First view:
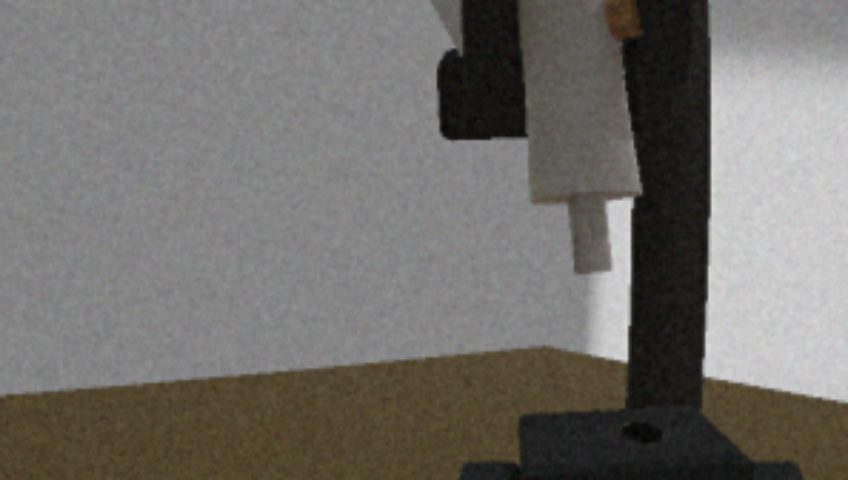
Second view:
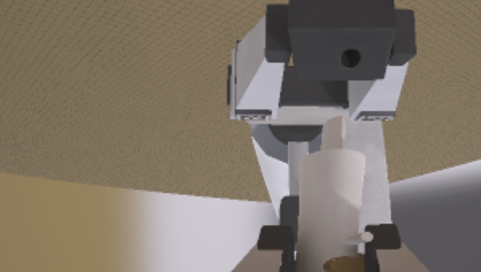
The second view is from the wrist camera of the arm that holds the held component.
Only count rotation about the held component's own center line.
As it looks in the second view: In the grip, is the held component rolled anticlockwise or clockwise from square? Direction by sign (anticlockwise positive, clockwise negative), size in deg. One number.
-25.5
